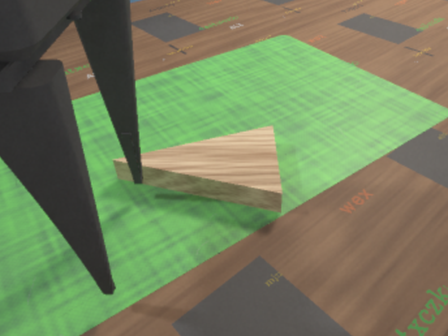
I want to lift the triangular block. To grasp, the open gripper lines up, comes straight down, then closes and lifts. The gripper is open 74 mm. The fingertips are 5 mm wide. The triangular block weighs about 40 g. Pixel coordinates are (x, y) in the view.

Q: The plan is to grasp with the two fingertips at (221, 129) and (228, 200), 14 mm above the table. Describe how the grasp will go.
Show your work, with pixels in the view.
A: Way in: clear.
The fingers overlap it by 3 mm from their tips.
Width at the pads: 50 mm
Once gripped, the pads press on it about 20° from head-on.
Weight: about 40 g
Center of mass: (223, 166), 1 mm horizontally from the middle of where it's gripped
The pads can hold that.
Answer: It's held firmly, and lifts cleanly.
